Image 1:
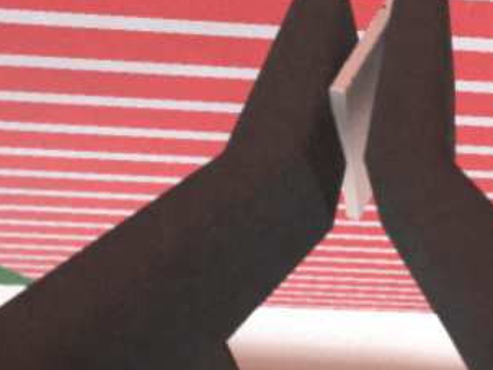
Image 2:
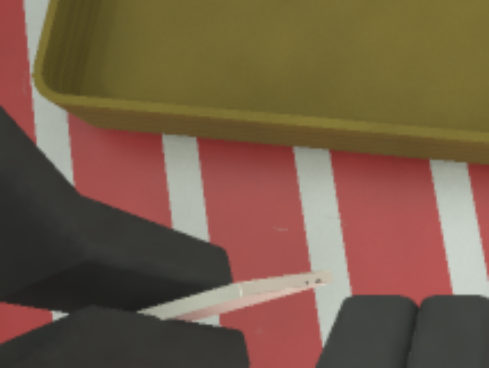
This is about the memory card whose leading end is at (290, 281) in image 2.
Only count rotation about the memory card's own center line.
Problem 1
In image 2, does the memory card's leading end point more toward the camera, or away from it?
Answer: toward

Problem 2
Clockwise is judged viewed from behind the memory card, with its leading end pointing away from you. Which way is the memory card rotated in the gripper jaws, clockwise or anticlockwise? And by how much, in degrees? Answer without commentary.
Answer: clockwise, 15°

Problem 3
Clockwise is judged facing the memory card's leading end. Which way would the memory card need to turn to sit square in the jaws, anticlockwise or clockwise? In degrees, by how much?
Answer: clockwise, 15°

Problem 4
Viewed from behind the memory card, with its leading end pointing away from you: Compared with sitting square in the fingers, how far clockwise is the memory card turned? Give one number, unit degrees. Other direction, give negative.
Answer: 15

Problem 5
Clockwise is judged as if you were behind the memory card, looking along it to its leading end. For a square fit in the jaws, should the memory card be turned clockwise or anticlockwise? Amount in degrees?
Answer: anticlockwise, 15°
